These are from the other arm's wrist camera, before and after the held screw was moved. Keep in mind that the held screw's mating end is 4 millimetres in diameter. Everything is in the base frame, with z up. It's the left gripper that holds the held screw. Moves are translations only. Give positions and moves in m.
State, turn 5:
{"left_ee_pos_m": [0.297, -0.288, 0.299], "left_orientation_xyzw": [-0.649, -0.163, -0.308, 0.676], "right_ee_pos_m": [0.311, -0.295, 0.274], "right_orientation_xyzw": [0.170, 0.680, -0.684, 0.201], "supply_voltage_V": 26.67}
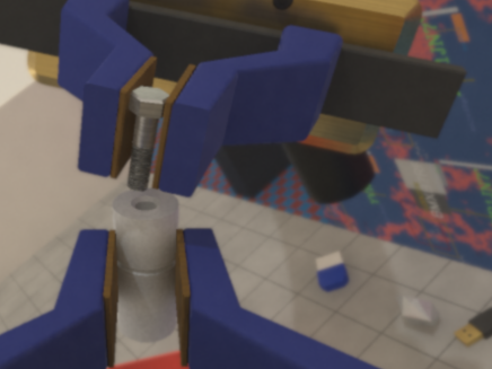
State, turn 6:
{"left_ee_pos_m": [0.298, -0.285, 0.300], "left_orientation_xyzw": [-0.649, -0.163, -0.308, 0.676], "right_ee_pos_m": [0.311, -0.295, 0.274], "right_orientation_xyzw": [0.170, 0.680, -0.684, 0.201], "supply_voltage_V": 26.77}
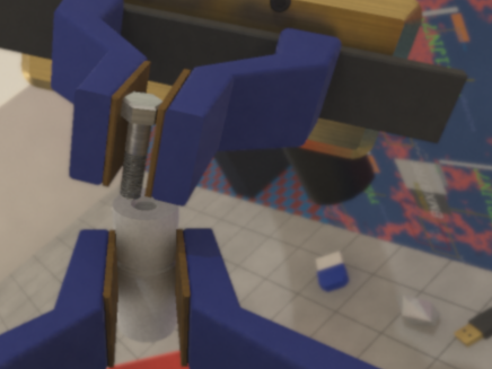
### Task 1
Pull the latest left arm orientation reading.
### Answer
[-0.649, -0.163, -0.308, 0.676]
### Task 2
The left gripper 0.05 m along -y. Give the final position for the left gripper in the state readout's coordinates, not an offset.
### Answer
[0.298, -0.335, 0.300]
